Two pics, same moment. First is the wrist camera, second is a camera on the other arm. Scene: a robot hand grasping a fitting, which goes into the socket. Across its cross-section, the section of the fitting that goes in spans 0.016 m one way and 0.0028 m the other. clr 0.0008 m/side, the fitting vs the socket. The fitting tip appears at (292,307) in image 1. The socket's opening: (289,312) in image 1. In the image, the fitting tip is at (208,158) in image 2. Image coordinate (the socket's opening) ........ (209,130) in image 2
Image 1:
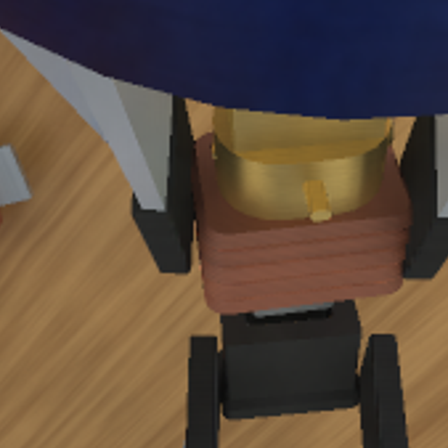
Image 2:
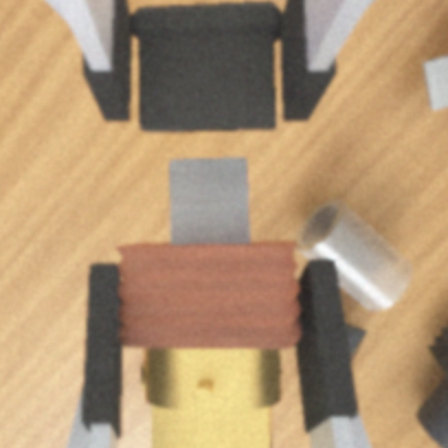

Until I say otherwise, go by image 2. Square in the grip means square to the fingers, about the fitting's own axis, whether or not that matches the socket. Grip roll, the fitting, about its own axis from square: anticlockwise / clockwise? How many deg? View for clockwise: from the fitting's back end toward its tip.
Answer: 10.7 deg anticlockwise
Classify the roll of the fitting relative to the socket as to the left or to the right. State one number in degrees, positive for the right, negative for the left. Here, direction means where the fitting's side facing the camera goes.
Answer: -2.2
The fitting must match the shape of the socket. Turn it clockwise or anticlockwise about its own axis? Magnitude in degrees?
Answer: 2.2 deg clockwise
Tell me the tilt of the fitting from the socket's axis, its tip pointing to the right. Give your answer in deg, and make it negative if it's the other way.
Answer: 0.2
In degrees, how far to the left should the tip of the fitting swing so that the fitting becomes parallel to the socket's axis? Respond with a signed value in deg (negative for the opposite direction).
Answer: 0.2
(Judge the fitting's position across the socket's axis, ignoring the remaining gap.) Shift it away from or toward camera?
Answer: Away
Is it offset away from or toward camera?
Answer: Toward
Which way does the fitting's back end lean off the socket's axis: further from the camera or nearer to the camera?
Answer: Nearer
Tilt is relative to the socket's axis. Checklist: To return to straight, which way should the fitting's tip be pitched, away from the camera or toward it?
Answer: The tip should be pitched 4.5° toward the camera.
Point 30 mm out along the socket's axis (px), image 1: (292,200)
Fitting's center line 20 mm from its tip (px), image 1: (295,237)
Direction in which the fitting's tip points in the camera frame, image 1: [-0.01, 0.62, 0.78]
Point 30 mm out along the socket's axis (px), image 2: (212,273)
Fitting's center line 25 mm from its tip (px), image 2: (210,282)
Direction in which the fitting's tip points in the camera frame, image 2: [-0.02, -0.99, 0.13]
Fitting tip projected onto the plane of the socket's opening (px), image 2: (207,128)
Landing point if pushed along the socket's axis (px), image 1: (292,327)
